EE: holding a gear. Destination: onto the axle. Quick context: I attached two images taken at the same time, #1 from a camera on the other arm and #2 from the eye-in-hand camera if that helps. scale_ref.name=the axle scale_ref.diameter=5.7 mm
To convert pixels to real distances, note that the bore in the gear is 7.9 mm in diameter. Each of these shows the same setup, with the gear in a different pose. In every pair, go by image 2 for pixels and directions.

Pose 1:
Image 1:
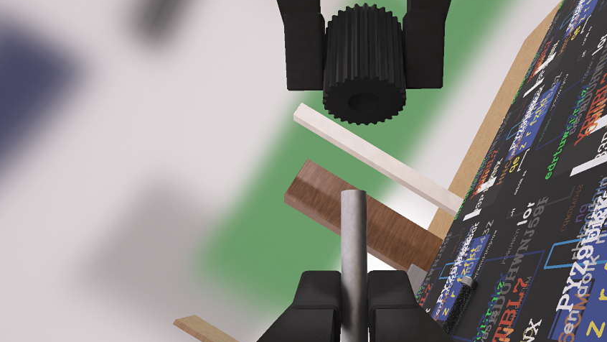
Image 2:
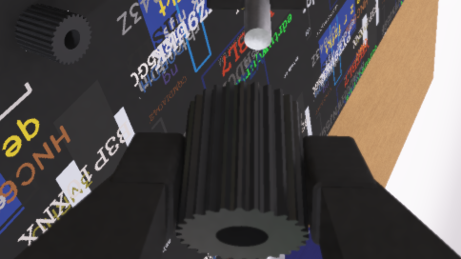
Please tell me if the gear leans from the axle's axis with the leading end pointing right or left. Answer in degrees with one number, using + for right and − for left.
0.7

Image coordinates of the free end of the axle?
[257, 39]

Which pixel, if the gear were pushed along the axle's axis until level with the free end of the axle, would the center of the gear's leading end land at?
[245, 39]

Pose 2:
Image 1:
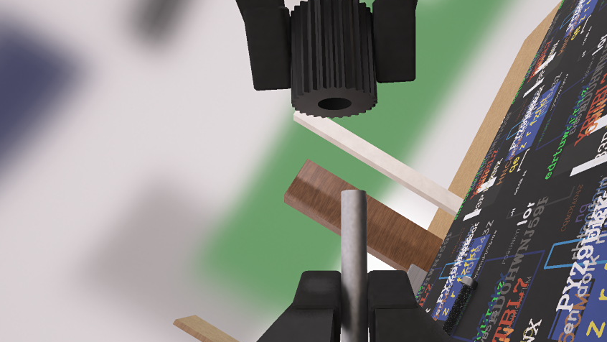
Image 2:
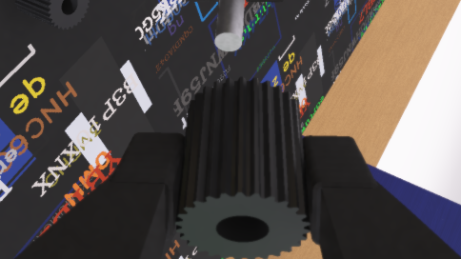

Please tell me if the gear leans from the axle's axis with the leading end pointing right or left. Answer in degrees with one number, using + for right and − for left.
-1.9

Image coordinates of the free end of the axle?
[228, 42]

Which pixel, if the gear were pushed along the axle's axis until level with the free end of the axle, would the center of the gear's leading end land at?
[248, 33]

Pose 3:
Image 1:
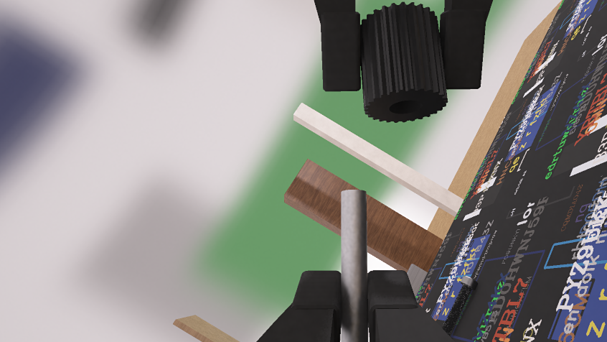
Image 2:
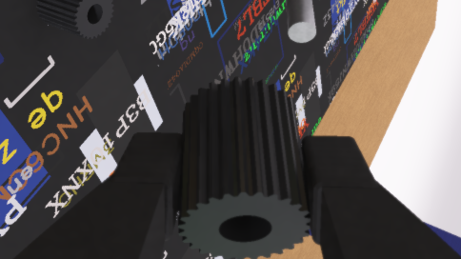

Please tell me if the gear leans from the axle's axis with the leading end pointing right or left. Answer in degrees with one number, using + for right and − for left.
-3.3

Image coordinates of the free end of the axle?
[302, 32]

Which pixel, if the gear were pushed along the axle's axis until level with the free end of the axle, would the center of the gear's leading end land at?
[240, 35]

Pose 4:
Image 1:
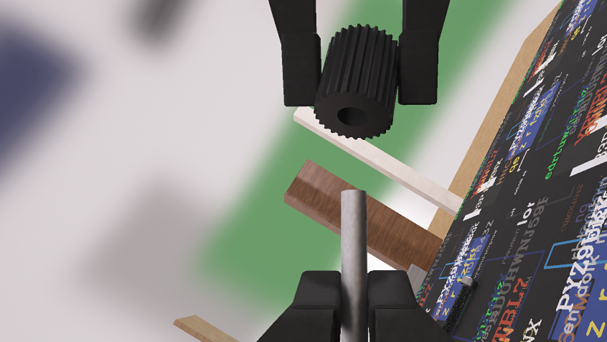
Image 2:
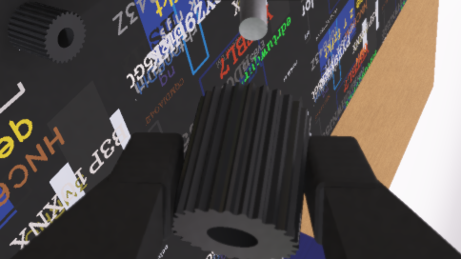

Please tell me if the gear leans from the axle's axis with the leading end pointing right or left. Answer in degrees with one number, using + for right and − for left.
9.3

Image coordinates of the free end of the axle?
[253, 29]

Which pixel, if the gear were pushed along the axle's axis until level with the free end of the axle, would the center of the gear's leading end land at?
[253, 45]
